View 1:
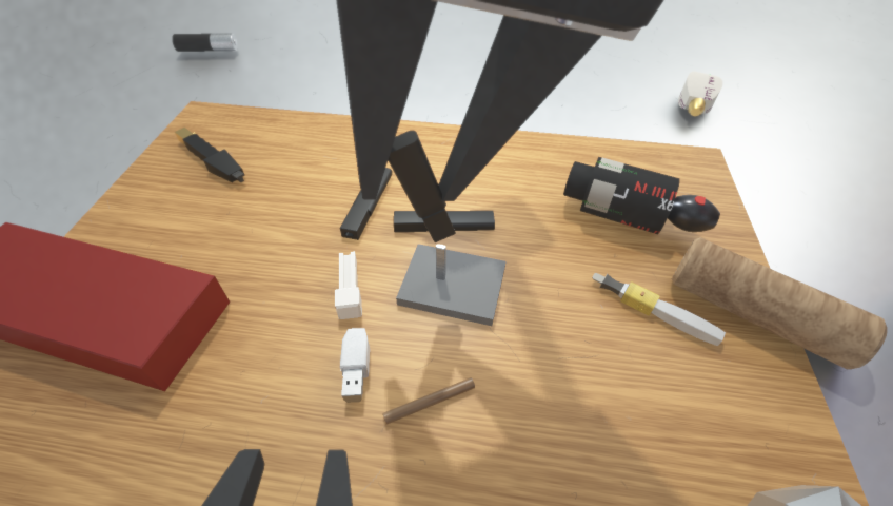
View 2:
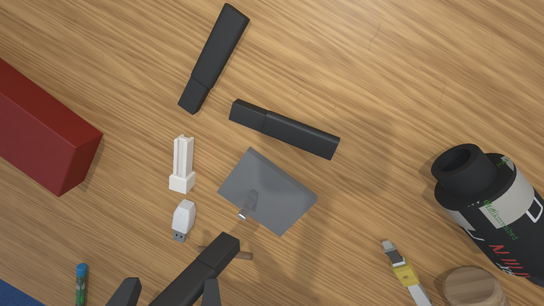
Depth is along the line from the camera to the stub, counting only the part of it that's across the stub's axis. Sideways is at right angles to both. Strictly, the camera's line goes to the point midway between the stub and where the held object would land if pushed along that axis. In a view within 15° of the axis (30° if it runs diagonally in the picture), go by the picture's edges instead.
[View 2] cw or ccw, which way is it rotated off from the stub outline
ccw
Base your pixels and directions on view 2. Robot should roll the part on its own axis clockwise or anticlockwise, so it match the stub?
clockwise
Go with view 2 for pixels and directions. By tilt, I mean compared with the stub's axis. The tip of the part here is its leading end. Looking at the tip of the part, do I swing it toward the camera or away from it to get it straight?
Away
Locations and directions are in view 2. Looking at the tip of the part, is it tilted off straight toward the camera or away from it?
Toward
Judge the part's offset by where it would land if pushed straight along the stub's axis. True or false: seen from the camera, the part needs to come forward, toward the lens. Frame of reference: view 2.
True
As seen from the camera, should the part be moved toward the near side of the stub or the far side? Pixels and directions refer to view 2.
near
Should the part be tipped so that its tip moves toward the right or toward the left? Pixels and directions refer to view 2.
Its tip should move toward the left.
